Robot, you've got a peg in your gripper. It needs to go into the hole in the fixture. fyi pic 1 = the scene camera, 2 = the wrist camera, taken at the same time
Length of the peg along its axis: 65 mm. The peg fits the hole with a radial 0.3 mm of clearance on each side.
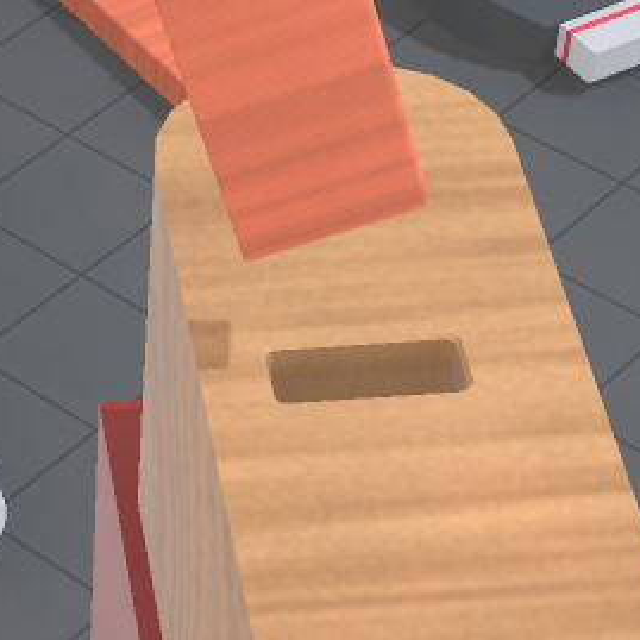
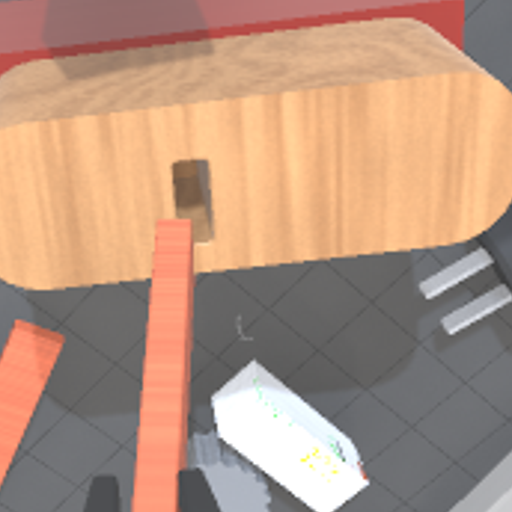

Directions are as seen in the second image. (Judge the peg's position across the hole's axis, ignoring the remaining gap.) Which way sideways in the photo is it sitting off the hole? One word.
left

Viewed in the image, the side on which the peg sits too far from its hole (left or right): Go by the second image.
Left

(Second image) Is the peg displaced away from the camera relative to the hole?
Yes

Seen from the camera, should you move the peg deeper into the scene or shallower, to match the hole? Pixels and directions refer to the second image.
Shallower

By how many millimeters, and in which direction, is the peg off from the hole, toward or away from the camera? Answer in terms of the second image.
3 mm away from the camera

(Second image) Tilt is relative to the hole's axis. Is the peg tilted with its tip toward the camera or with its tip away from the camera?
It's tilted 18° with its tip toward the camera.

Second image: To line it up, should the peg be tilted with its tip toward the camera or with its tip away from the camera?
Tilt it 18° with its tip away from the camera.

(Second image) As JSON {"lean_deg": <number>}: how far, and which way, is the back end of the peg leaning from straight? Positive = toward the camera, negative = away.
{"lean_deg": -18}

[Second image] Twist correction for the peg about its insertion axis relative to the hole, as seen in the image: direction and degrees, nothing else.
counterclockwise 2°

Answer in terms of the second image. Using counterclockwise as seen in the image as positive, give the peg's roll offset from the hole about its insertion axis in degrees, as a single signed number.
-2

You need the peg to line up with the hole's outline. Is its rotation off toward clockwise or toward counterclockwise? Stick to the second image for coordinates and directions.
It's off toward clockwise.

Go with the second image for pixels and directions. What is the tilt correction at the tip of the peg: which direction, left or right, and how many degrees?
Left, 10°
